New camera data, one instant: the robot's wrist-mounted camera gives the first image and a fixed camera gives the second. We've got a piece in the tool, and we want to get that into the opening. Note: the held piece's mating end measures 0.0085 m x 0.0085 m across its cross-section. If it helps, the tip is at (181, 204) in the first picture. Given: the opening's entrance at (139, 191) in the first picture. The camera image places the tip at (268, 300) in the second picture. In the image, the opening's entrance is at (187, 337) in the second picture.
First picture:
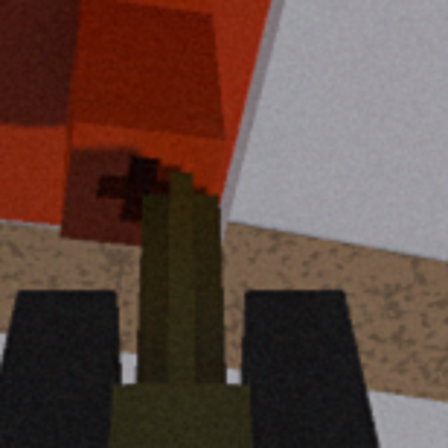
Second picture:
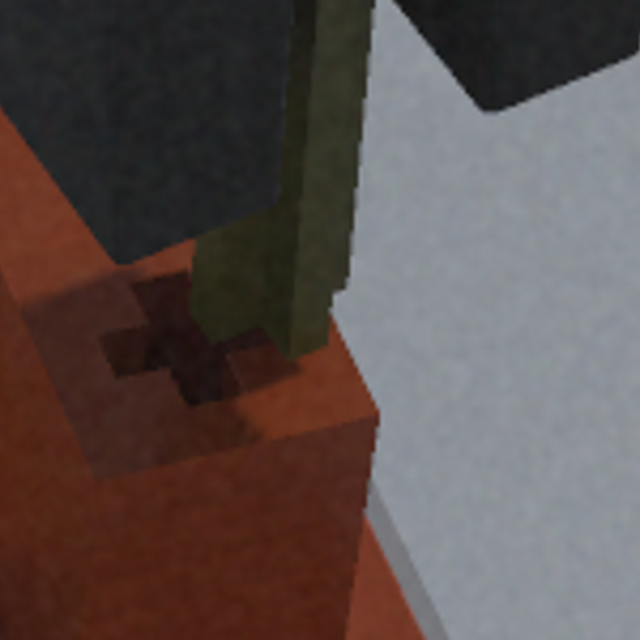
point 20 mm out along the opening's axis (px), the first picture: (141, 320)
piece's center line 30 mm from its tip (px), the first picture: (181, 414)
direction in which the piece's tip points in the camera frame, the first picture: [-0.01, -0.69, 0.72]
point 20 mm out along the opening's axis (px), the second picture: (215, 80)
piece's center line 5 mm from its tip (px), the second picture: (273, 239)
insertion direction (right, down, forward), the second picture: [-0.04, 0.58, 0.82]
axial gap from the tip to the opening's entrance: 1.4 mm
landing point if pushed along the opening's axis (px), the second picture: (266, 318)
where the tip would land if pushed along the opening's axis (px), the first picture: (180, 195)

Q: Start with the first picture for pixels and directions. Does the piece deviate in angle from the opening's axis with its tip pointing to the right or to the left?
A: right

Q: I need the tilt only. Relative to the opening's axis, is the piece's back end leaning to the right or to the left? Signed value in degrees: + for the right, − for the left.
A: -2.1

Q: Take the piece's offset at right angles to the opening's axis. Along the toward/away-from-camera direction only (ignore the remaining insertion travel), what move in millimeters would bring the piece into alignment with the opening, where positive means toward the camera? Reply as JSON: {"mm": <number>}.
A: {"mm": 0.8}

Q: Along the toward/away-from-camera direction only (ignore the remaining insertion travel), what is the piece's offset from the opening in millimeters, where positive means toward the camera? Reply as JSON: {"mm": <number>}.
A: {"mm": -0.8}

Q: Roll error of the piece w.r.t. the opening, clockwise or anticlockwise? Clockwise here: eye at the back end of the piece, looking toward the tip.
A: anticlockwise

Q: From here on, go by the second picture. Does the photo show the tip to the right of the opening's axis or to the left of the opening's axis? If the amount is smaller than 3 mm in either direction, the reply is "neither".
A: right

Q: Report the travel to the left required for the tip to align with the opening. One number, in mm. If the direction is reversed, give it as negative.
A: 4.2
